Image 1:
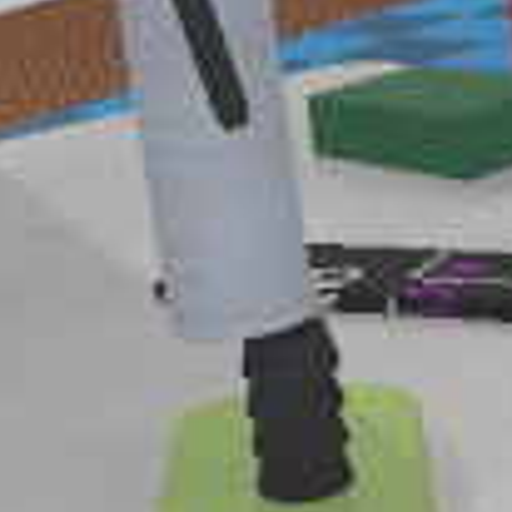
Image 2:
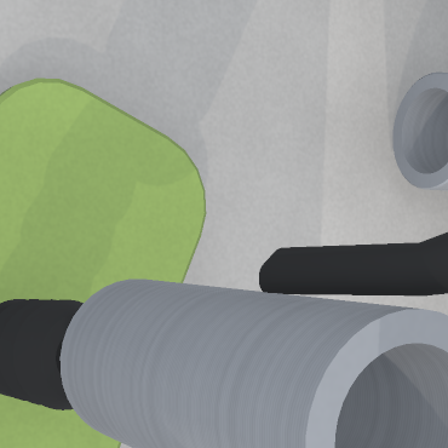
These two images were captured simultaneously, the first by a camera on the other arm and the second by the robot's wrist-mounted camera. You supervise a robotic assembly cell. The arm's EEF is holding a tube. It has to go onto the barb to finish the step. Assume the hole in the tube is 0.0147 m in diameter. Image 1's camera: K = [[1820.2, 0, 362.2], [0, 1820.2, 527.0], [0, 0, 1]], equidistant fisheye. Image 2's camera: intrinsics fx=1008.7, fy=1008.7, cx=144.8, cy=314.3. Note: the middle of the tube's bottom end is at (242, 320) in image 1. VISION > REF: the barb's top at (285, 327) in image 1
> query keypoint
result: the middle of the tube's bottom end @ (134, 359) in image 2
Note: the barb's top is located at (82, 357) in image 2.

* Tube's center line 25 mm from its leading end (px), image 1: (216, 143)
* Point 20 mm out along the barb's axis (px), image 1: (267, 189)
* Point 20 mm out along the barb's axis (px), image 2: (155, 367)
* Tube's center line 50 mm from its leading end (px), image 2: (400, 432)
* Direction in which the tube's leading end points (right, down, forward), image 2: [-0.44, -0.08, 0.90]
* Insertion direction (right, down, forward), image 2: [-0.44, -0.02, 0.90]
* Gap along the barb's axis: 2.5 mm
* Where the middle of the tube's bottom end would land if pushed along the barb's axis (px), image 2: (126, 358)
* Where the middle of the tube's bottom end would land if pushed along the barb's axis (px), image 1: (245, 337)
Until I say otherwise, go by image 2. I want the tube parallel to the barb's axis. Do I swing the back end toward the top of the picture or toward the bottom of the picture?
Up
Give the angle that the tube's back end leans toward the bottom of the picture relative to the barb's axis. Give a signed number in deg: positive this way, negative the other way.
3
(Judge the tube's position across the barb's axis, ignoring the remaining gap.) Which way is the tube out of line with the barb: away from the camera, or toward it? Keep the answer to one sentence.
It is out of line away from the camera.
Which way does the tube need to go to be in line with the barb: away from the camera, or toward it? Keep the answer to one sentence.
It needs to go toward the camera.
